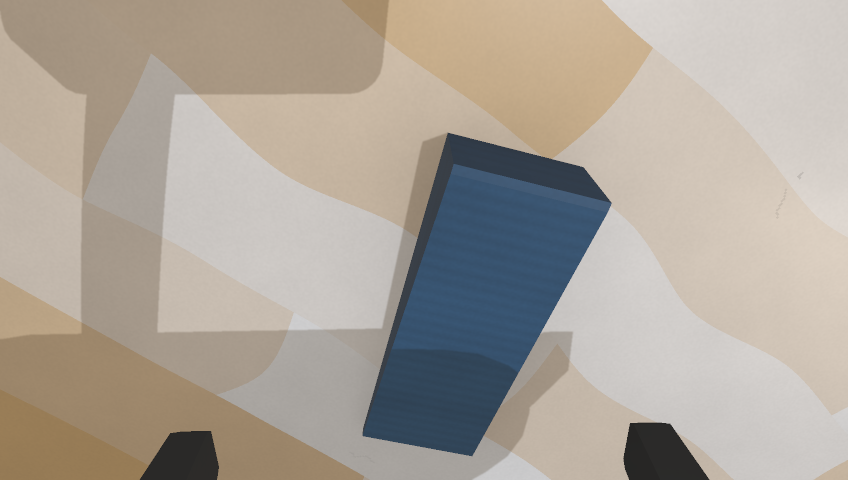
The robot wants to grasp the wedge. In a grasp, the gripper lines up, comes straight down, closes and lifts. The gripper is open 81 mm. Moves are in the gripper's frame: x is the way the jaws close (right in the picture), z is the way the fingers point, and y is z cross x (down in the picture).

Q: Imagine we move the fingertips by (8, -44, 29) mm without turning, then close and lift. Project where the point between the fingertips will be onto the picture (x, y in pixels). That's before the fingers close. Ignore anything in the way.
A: (453, 181)

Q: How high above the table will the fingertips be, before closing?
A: 8 mm

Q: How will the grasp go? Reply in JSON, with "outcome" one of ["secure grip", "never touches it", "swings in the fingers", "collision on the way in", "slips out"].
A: {"outcome": "secure grip"}

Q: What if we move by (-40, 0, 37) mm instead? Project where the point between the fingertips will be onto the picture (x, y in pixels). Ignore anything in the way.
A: (261, 338)

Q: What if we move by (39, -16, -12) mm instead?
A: (652, 419)

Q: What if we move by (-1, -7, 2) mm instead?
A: (418, 408)
